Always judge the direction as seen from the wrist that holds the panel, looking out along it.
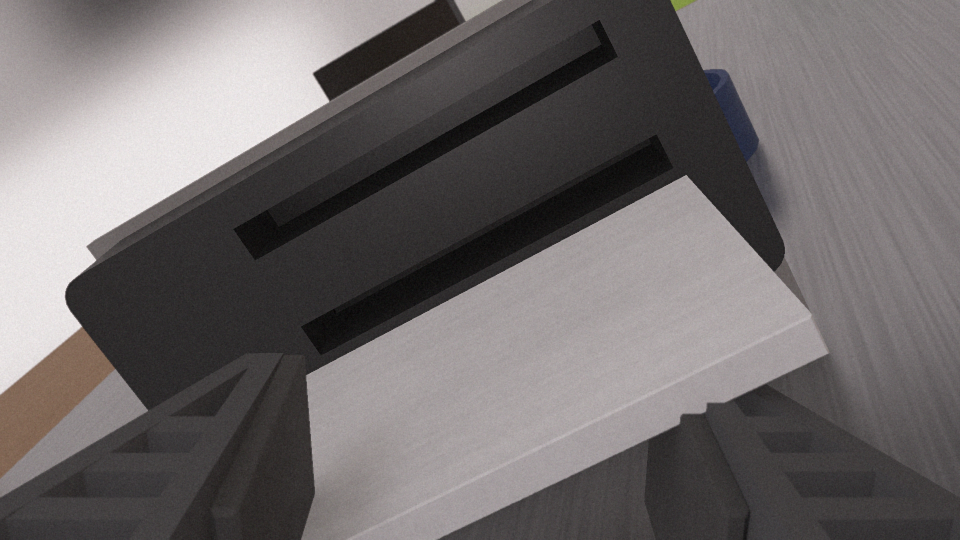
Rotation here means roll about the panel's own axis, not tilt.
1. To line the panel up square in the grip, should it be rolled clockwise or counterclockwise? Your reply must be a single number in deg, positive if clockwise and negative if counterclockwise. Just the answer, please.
29
